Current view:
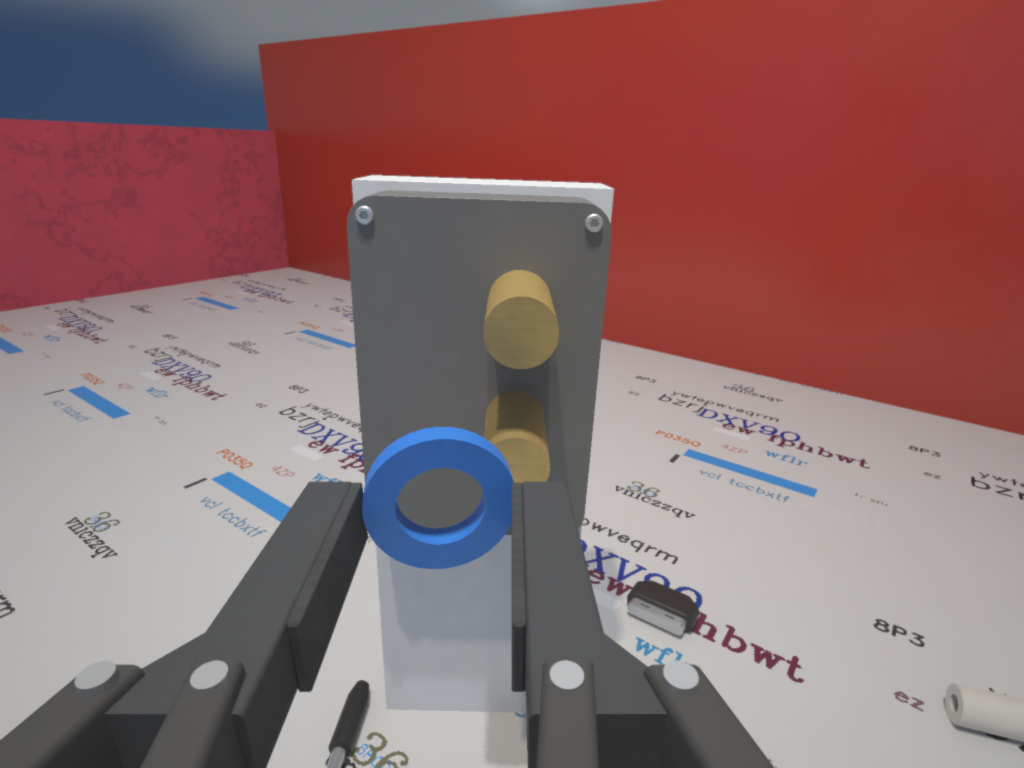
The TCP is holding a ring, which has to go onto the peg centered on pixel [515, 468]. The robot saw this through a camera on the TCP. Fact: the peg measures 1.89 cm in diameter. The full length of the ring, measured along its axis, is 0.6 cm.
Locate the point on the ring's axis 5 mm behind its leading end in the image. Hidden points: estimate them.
(441, 504)
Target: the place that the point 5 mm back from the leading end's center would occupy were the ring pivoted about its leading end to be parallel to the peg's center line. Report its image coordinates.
(437, 504)
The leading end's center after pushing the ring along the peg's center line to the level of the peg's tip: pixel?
(450, 440)
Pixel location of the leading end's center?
(439, 492)
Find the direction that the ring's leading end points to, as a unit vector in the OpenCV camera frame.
[-0.17, -0.39, 0.91]
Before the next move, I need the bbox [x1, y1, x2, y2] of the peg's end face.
[481, 438, 549, 497]
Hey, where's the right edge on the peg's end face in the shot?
(549, 471)
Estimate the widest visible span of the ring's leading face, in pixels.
149
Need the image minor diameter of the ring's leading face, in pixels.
125
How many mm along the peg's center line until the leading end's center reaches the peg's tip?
25.5 mm
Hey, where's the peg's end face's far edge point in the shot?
(512, 497)
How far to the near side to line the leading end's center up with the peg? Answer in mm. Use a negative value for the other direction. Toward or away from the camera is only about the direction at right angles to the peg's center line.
-7.0
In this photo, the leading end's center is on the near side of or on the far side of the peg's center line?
near side
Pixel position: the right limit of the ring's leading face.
(511, 491)
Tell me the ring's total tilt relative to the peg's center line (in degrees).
9.9
